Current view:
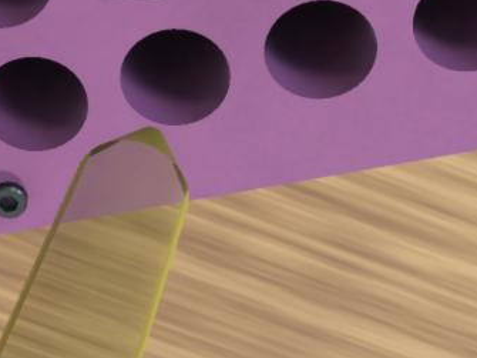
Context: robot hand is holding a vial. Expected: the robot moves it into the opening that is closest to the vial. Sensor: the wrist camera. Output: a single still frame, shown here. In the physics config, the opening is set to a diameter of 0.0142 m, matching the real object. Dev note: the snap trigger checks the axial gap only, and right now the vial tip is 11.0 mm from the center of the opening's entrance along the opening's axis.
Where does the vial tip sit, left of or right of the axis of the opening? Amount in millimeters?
left, 3.4 mm

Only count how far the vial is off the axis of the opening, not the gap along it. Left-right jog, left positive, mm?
-3.4 mm

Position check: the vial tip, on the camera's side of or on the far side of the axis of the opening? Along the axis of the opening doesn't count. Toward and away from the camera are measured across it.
far side

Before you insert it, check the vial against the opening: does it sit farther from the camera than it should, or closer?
Farther

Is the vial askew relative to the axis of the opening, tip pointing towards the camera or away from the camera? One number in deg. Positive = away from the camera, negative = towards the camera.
2
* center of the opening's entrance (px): [175, 77]
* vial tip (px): [151, 138]
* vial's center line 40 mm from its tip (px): [72, 345]
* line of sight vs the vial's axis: 32°
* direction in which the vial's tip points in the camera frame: [0.28, -0.35, 0.89]
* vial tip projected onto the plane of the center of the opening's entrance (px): [149, 92]
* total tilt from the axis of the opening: 12°
